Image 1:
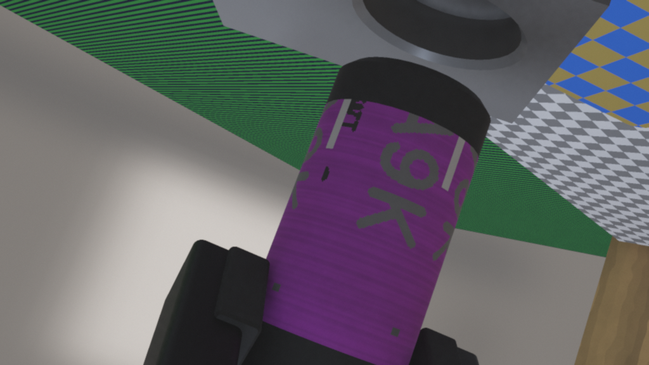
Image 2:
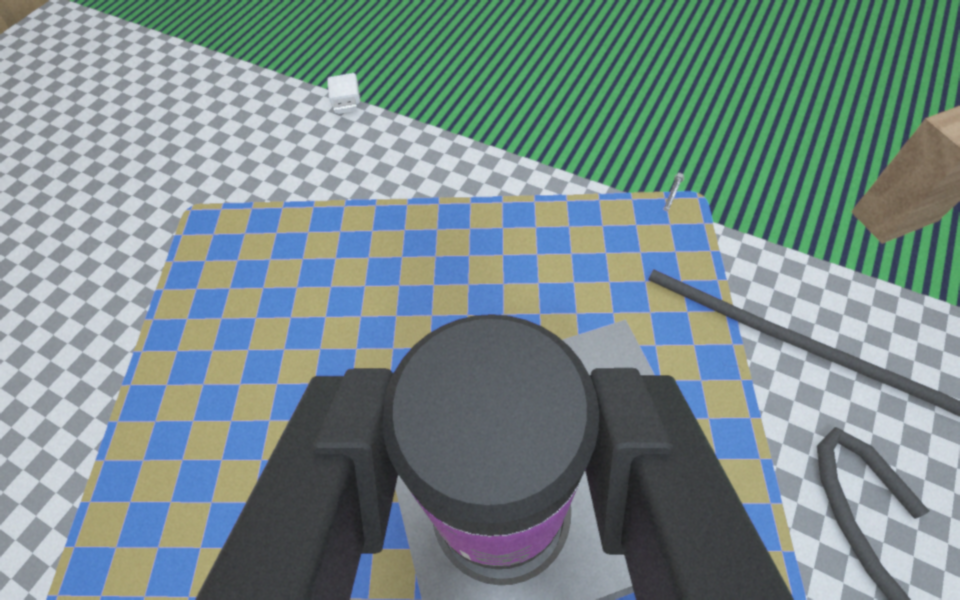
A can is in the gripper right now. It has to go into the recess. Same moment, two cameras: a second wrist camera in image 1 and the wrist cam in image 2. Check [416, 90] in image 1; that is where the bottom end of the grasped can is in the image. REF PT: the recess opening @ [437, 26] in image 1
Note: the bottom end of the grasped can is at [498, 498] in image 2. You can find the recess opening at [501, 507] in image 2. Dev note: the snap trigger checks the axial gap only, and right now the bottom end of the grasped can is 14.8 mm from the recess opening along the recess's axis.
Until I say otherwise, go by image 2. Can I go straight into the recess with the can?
Yes. It's lined up and straight, so slide it straight in.
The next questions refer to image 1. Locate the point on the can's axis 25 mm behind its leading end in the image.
[374, 204]
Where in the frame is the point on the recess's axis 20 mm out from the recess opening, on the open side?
[405, 113]
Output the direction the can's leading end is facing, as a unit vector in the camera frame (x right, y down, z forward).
[0.35, -0.92, 0.17]
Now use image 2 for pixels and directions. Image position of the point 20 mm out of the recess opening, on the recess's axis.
[499, 491]
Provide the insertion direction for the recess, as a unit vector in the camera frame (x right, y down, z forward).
[0.05, 0.51, 0.86]
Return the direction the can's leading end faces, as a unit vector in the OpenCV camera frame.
[0.05, 0.51, 0.86]
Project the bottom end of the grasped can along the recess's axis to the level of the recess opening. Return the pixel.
[500, 509]
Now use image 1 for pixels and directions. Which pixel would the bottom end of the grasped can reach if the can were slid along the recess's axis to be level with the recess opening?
[439, 26]
